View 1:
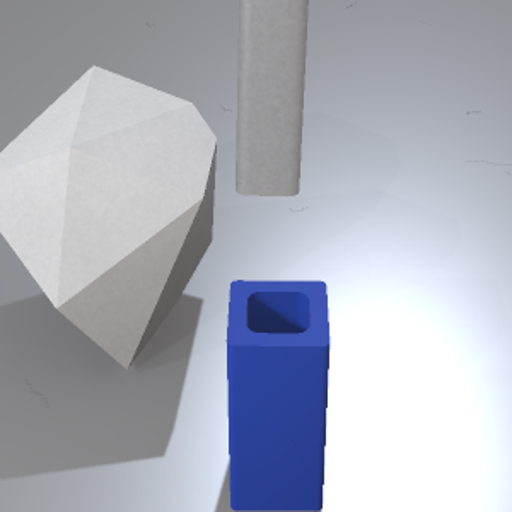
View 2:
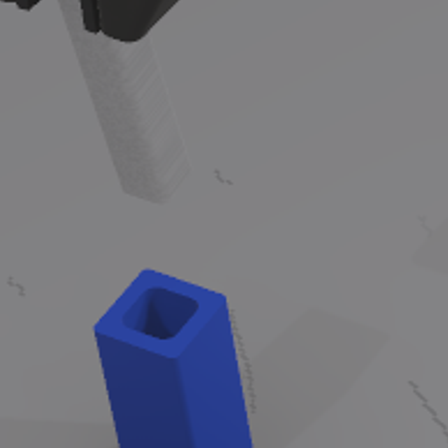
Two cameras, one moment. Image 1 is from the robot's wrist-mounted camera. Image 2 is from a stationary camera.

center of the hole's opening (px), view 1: (278, 311)
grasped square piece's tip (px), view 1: (267, 181)
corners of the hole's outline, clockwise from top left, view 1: (247, 291), (309, 291), (310, 333), (245, 333)
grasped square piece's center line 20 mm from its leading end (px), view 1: (272, 30)
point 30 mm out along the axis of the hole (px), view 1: (280, 126)
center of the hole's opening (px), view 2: (160, 313)
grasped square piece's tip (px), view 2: (157, 178)
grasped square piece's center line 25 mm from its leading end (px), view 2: (114, 50)
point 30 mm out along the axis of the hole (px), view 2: (128, 154)
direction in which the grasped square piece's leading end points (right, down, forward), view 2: [0.07, 0.61, 0.79]
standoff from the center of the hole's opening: 24 mm
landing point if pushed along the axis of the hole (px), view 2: (181, 302)
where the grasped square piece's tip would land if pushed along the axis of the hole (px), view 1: (267, 326)
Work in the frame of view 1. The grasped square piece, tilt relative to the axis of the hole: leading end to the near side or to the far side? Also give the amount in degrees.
near side, 6°
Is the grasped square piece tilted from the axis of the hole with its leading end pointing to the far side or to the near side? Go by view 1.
near side
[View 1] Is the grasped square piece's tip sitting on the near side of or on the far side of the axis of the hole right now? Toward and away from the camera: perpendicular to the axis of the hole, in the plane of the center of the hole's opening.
near side
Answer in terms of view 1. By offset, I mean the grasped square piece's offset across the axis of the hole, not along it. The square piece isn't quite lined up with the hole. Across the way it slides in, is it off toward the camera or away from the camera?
toward
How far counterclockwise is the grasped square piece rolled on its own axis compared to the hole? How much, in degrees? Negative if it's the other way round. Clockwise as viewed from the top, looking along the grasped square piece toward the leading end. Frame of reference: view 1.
0
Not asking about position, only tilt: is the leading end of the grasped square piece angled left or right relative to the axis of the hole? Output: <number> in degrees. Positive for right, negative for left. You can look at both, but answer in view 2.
5
